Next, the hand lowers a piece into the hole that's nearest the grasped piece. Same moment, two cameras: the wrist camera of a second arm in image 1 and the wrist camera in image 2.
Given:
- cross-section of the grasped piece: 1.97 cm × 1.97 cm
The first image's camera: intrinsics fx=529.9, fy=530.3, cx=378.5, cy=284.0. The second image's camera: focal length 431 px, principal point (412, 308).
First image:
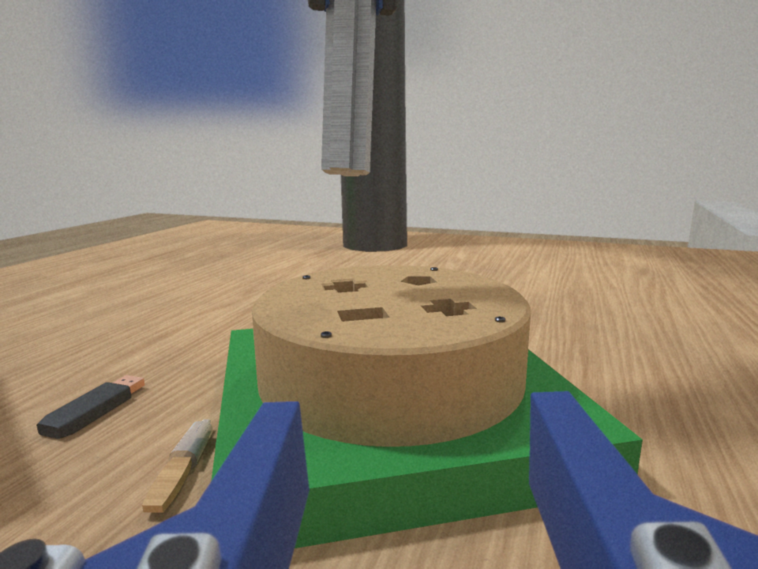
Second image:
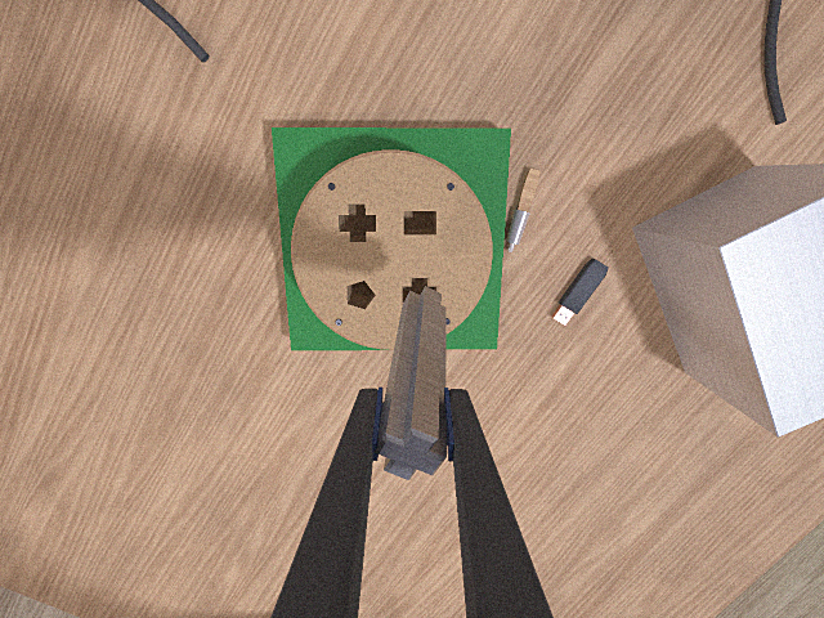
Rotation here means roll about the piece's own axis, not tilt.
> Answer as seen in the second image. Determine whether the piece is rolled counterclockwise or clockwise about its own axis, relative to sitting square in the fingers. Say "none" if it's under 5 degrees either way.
clockwise

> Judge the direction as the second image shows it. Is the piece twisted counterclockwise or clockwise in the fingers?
clockwise

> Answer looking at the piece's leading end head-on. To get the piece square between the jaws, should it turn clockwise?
yes
